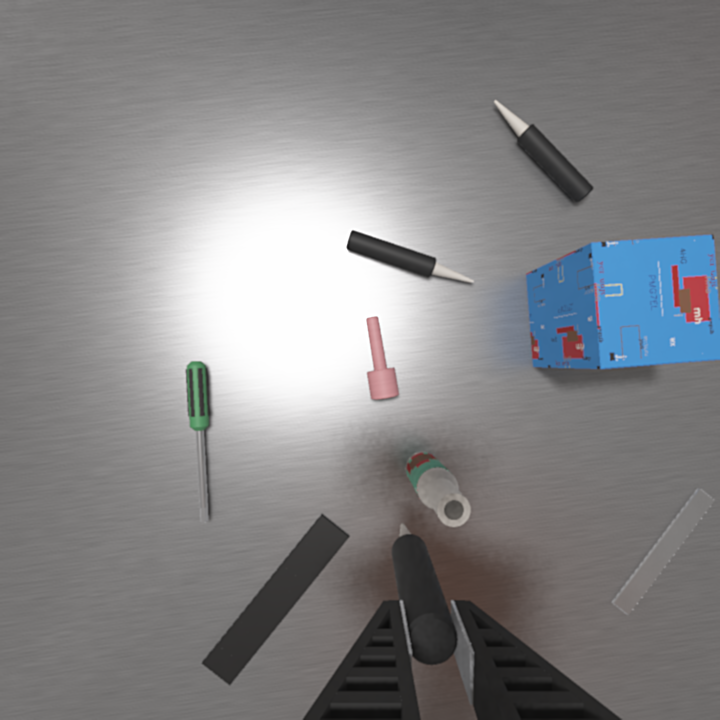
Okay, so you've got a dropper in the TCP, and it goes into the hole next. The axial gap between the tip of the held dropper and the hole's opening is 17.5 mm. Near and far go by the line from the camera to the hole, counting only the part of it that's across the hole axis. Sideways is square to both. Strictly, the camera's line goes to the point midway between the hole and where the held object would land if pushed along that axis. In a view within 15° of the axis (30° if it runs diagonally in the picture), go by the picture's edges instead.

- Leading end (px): [402, 525]
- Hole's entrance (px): [453, 510]
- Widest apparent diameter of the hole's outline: 20 px
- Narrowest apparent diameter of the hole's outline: 20 px
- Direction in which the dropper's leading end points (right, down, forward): [0.00, 0.00, 1.00]
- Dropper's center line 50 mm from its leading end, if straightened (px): [420, 572]
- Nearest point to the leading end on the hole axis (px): [462, 521]
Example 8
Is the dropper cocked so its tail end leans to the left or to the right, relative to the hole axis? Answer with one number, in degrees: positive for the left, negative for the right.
+2
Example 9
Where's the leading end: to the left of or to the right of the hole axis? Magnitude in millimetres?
Left, 26 mm
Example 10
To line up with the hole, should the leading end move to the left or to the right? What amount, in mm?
Right, 26 mm
